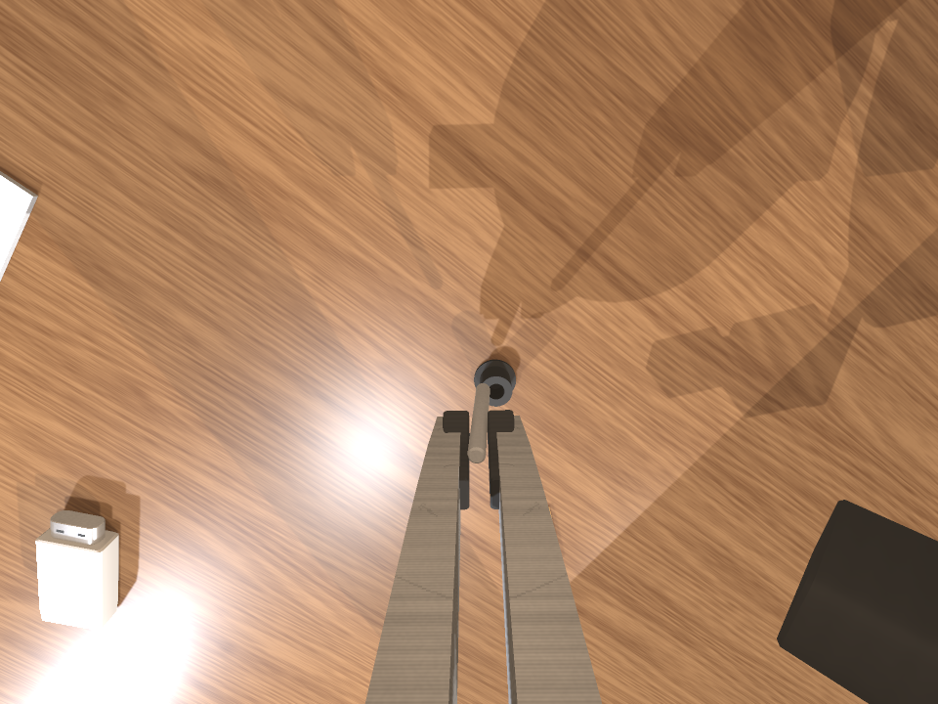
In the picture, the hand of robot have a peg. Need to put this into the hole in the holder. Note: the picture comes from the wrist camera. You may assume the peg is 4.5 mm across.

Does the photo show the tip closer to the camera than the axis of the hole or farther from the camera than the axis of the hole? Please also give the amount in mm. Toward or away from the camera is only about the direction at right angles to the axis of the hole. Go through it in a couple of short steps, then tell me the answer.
Tip at (483, 389), hole at (496, 391)
Gap along the axis ≈ 6.4 mm
Pushed straight in, it lands at (482, 381)
Its miss has a component of 10.8 px closer to the camera
Scale that way ≈ 2.75 px/mm
Offset = 10.8 / 2.75 = 3.9 mm
Answer: closer, 3.9 mm
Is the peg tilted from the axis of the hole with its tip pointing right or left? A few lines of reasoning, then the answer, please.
Tip at (483, 389)
30 mm back along its center line: (478, 432)
If it were straight, that would be at (484, 432)
The difference has a component of 5.9 px left
At about 3.74 px/mm, that's 5.9 / 3.74 = 1.6 mm
Its tail end leans asin(1.6 / 30) = 3° that way, so its tip points right
Answer: right
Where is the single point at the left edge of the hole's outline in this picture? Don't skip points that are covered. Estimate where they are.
(487, 392)
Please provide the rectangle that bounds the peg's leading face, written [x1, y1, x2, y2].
[477, 384, 488, 393]
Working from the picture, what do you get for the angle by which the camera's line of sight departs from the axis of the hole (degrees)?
23°
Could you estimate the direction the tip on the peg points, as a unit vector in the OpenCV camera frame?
[0.06, -0.31, 0.95]
